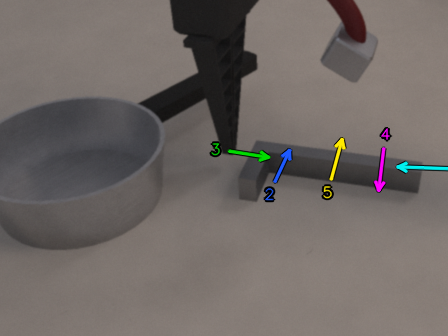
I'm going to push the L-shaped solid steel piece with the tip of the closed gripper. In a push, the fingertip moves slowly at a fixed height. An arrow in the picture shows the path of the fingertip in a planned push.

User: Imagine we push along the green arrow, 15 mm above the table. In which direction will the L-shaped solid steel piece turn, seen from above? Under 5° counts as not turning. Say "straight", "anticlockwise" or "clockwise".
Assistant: straight
